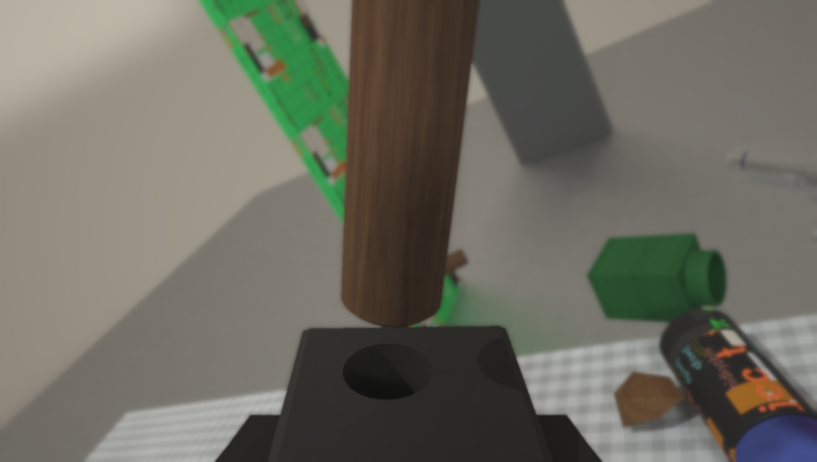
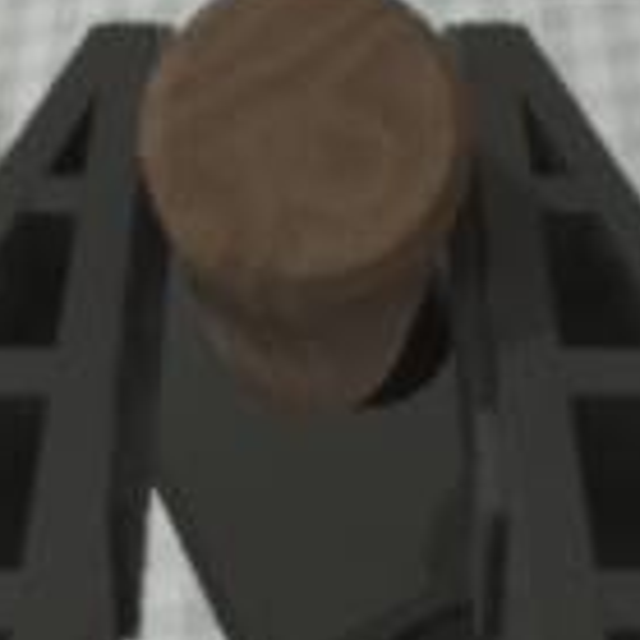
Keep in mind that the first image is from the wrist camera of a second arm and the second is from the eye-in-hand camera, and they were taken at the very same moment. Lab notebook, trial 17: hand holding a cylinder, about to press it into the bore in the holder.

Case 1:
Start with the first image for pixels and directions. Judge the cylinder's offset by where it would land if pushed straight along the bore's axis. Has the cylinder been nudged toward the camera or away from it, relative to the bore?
Toward it
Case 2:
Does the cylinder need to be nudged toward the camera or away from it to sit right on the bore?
Away from it
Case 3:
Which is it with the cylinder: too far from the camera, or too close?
Too close to the camera, 5.2 mm.
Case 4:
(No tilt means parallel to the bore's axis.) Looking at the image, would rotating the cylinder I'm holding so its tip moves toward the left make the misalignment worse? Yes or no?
Yes
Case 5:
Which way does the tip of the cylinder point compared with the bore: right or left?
Left
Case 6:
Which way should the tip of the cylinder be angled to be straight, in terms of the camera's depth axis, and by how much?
Toward the camera, 2°
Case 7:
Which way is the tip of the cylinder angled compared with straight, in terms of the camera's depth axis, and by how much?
Away from the camera, 2°
